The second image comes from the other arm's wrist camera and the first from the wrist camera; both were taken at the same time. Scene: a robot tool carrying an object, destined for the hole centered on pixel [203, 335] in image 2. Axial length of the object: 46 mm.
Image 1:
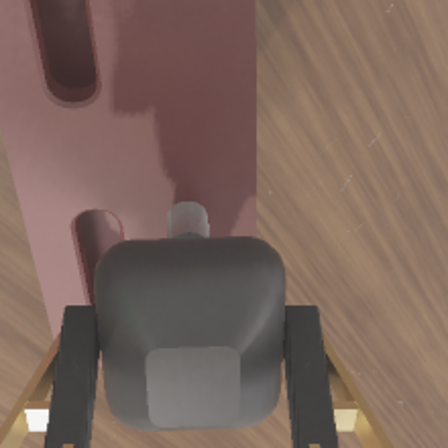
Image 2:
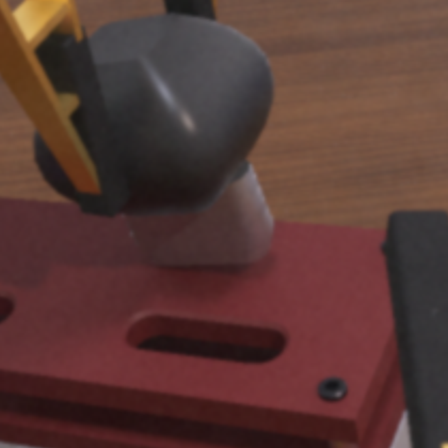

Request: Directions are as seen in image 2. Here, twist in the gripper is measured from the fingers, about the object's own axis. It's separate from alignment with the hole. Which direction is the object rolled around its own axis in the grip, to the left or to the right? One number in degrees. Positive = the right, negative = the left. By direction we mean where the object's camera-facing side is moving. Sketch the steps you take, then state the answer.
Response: Across its tip, its midline runs from [157, 255] to [267, 251]
Square in the fingers, that would run from [158, 254] to [267, 252]
So it's rolled about 1° to the right
Final answer: 1

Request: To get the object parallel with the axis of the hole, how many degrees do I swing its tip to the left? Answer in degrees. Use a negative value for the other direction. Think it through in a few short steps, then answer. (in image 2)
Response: Tip at [211, 253]
30 mm back along its center line: [155, 119]
If it were straight, that would be at [180, 121]
The difference has a component of 23.6 px to the left
At about 5.64 px/mm, that's 23.6 / 5.64 = 4.2 mm
Its tail end leans asin(4.2 / 30) = 8° that way, so its tip points to the right
Final answer: 8

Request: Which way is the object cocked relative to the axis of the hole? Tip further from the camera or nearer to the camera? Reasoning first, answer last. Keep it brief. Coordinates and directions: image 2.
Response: If it were straight, the object would be seen about 53° from end-on
It's seen about 60° from end-on
Its tail end leans 60 - 53 = 7° further from the camera, so its tip points nearer to the camera
Final answer: nearer

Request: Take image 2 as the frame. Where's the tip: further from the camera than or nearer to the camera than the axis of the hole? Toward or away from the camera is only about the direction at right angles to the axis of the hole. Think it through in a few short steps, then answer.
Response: Image 2: tip at [211, 253], hole at [203, 335]
Image 1: tip at [188, 253], hole at [103, 267]
Let g be the gap along the axis, d the offset away from image 2's camera, and s the offset to the right in image 2
s ≈ 5.0 mm
In image 2 it looks 14.6 mm out along the axis: 0.76 g + 0.65 d - 0.01 s = 14.6
In image 1 it looks -5.1 mm out along the axis: 0.66 g - 0.5 d + 0.55 s = -5.1
Solving: g = 2.7 mm, d = 19.3 mm
Final answer: further

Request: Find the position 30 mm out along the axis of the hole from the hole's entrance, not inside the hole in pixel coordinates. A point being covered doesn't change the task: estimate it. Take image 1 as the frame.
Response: [92, 367]

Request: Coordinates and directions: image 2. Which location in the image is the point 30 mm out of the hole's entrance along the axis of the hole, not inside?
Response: [170, 202]

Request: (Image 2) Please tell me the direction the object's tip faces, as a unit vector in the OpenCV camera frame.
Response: [0.34, 0.79, 0.51]

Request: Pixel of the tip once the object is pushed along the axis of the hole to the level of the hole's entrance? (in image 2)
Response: [214, 265]

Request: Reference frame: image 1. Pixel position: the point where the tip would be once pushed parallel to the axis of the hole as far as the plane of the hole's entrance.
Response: [188, 244]
